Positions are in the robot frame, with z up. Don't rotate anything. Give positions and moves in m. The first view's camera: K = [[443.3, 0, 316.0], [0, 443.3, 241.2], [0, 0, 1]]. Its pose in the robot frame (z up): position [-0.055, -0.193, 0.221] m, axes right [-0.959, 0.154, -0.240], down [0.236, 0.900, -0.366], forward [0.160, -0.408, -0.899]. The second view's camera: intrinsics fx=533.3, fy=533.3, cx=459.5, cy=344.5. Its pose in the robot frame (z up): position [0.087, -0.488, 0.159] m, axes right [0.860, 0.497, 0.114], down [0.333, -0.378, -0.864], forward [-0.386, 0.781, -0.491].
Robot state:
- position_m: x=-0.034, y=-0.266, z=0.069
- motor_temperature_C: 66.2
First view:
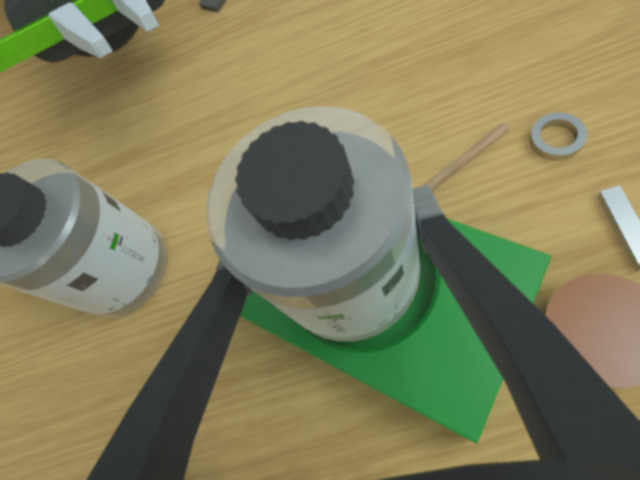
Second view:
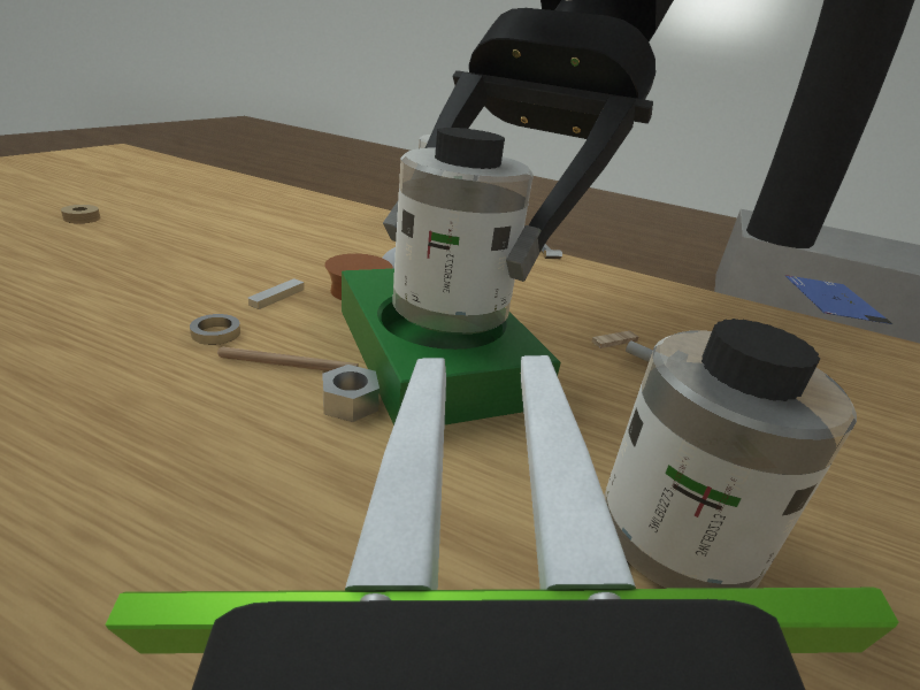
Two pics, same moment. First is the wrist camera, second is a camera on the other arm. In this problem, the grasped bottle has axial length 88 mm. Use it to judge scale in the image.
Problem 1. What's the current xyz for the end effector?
x=-0.034, y=-0.266, z=0.069
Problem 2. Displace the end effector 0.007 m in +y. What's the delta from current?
x=0.000, y=0.007, z=0.000
